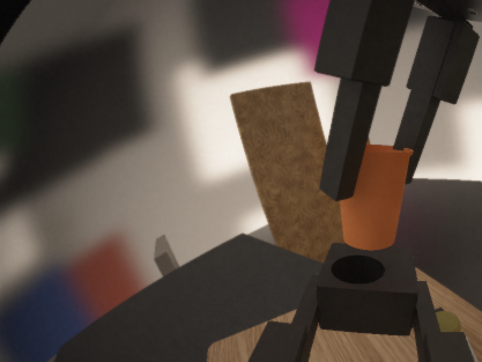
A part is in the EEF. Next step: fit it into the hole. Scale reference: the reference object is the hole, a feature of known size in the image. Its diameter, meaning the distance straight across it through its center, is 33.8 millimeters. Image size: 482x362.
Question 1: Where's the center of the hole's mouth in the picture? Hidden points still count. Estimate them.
(357, 268)

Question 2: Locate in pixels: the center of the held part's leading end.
(369, 238)

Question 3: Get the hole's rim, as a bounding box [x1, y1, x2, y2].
[331, 255, 384, 284]

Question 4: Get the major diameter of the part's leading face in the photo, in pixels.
51

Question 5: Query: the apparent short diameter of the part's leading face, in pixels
22

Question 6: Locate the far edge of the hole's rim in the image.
(358, 255)

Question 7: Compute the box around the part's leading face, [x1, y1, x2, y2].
[343, 228, 394, 250]

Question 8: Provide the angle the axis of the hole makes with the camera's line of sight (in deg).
57.6

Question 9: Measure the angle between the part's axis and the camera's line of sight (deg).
64.5

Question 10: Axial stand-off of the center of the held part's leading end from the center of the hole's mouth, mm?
17.0 mm

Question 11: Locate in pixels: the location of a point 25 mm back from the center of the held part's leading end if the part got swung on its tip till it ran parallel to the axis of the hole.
(370, 199)

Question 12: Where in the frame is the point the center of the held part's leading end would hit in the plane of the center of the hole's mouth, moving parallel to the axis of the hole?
(368, 261)

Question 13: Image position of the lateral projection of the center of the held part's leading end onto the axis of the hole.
(358, 244)

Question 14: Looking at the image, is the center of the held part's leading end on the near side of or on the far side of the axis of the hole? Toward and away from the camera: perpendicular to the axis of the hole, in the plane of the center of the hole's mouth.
Far side

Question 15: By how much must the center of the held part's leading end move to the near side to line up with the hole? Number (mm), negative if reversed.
8.7
